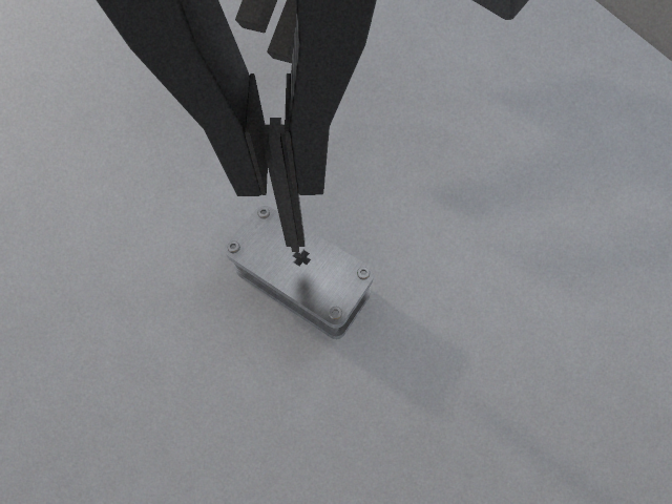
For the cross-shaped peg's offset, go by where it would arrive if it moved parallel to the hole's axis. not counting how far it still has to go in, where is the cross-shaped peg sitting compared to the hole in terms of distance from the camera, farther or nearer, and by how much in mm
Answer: nearer, 4.3 mm
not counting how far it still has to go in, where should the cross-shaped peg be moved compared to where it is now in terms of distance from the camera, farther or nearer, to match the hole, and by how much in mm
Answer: farther, 4.3 mm
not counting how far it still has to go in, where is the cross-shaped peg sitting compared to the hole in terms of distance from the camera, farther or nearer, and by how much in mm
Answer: nearer, 4.3 mm
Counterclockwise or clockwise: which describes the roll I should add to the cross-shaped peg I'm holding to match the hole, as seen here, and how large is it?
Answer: Clockwise, 36°.
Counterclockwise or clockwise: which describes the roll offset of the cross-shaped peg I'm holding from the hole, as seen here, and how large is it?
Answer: Counterclockwise, 36°.
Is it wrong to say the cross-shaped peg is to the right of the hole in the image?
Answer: Yes
